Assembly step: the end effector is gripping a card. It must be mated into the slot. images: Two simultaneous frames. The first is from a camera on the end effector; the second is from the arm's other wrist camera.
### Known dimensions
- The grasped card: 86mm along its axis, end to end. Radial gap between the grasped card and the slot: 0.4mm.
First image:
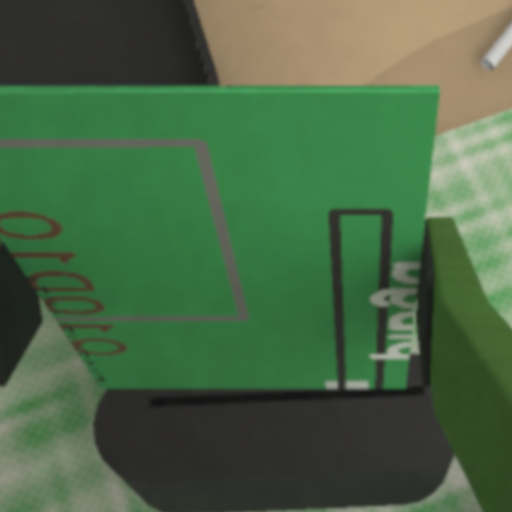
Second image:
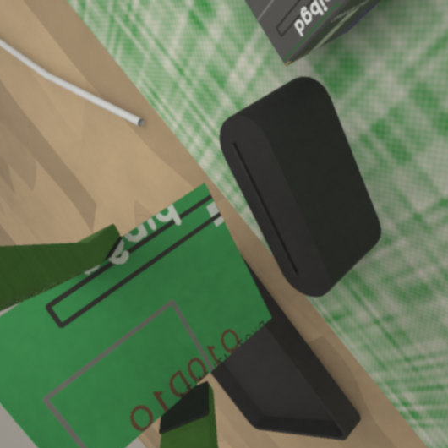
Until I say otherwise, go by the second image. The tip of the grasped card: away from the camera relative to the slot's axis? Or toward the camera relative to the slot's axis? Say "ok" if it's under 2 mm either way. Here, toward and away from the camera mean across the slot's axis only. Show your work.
The second image: tip at (240, 254), slot at (266, 212)
The first image: tip at (253, 386), slot at (286, 395)
Let g be the gap along the axis, d the offset away from the second image's camera, and s the offset downward in the second image
s ≈ 5.8 mm
In the second image it looks 15.5 mm out along the axis: 0.78 g + 0.63 d - 0.01 s = 15.5
In the first image it looks 2.9 mm out along the axis: 0.29 g + 0.95 d - 0.11 s = 2.9
Solving: g = 22.5 mm, d = -3.1 mm
Final answer: toward

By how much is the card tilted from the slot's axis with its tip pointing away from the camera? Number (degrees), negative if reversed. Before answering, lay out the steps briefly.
If it were straight, the card would be seen about 57° from end-on
It's seen about 60° from end-on
Its tail end leans 60 - 57 = 3° away from the camera, so its tip points toward the camera
Final answer: -3

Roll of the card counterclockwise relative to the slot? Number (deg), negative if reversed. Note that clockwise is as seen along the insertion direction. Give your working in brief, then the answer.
Across its tip, its midline runs from (206, 186) to (269, 314)
Matched to the slot, that would run from (204, 187) to (271, 314)
So it's rolled about 3° clockwise
Final answer: -3
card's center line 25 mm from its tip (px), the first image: (238, 330)
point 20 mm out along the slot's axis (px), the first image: (279, 363)
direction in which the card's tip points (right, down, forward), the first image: [0.00, 0.50, 0.86]
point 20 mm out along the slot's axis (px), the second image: (230, 240)
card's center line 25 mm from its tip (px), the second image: (186, 295)
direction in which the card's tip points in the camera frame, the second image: [0.72, -0.57, 0.39]
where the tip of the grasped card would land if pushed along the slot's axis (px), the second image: (280, 221)
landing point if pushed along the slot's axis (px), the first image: (264, 420)

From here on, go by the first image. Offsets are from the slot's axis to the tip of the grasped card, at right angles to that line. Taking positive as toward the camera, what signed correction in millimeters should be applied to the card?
-3.6 mm
